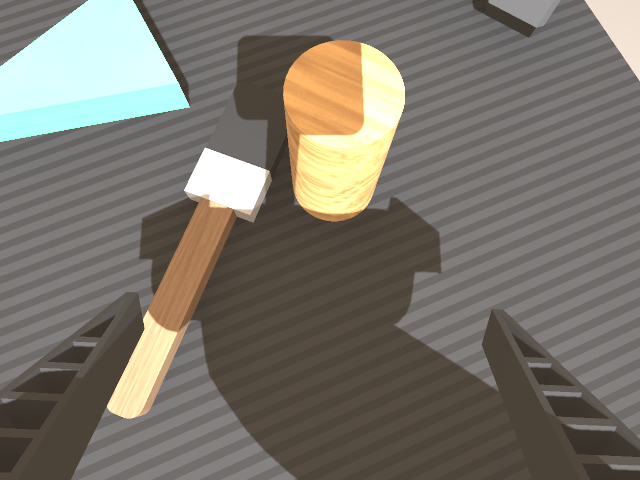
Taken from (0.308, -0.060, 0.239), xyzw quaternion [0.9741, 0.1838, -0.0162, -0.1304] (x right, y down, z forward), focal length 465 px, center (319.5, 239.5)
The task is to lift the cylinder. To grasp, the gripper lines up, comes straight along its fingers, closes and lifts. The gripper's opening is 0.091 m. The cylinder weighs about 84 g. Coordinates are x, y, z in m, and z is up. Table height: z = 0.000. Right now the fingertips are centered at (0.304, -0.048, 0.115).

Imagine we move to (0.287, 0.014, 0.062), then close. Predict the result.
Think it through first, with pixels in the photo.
Open fingertips: (219, 168) and (441, 179)
Their height above the table: 0.062 m
Way in: clear.
The fingers overlap it by 0.007 m from their tips.
They meet a corner or a slope.
That's too steep for friction to hold.
Answer: It slips out as the fingers close.

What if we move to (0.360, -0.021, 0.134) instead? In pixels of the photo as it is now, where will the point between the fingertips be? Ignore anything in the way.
(587, 288)

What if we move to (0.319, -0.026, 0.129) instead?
(405, 250)

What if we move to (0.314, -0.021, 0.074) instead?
(367, 270)

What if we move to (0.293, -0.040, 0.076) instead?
(292, 294)

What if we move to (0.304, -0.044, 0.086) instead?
(318, 314)

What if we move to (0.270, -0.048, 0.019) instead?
(245, 311)

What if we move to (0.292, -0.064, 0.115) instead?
(247, 357)
